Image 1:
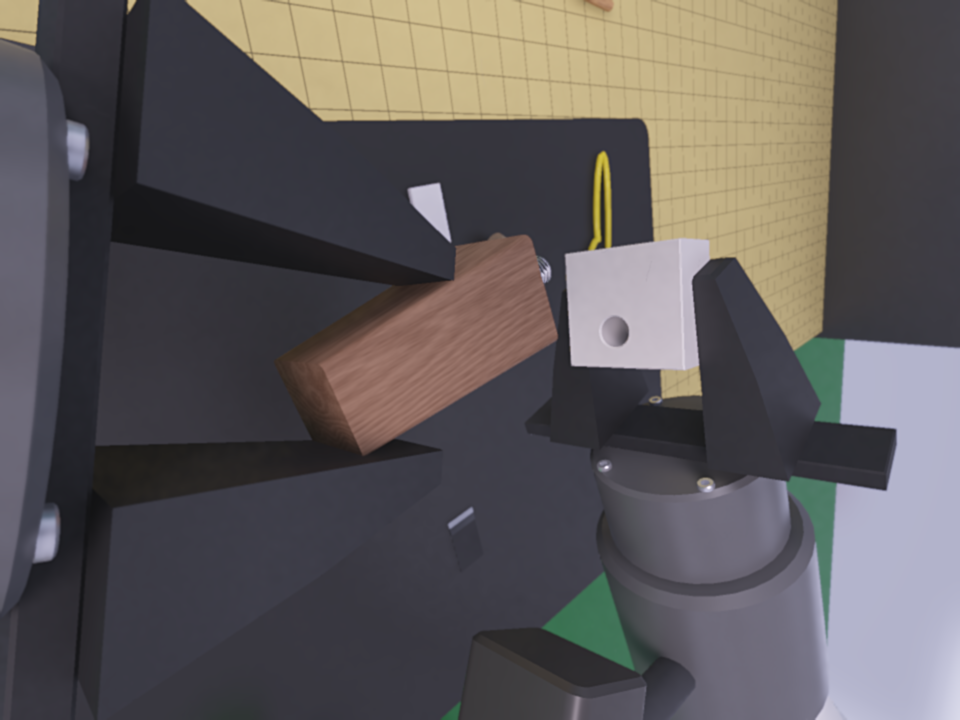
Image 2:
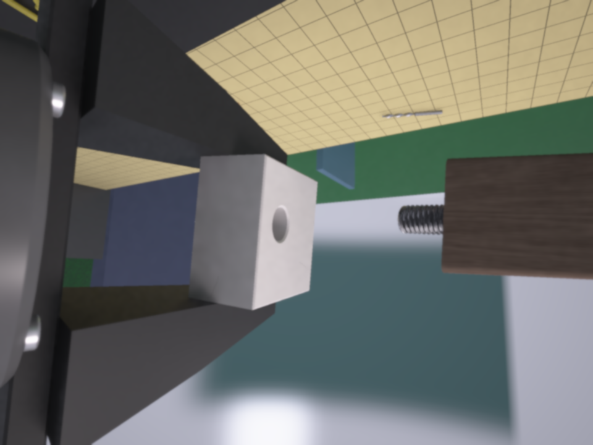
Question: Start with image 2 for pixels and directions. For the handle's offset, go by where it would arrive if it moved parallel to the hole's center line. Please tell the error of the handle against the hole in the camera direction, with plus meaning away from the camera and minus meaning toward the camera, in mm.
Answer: +18.7 mm

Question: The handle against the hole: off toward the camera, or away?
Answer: away

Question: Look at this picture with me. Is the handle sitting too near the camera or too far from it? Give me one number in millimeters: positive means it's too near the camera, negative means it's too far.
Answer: -18.7 mm

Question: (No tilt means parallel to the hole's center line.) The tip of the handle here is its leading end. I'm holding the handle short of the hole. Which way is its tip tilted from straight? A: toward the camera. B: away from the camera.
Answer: B

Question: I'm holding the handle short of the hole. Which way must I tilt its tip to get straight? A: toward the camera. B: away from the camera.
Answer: A

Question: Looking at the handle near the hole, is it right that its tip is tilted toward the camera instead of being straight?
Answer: No

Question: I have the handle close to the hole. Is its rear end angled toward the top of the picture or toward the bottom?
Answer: Top

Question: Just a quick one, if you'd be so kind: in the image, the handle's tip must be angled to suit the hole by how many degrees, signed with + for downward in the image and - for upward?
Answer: -2°

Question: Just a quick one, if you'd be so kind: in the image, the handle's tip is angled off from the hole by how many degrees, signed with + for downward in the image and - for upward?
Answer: +2°

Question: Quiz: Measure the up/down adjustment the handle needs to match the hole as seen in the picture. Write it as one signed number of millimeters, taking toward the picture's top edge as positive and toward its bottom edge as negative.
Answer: -3.2 mm

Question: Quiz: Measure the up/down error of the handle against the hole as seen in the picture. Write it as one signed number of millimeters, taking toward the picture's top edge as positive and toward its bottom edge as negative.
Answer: +3.2 mm

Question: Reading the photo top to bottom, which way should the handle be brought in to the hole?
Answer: Toward the bottom
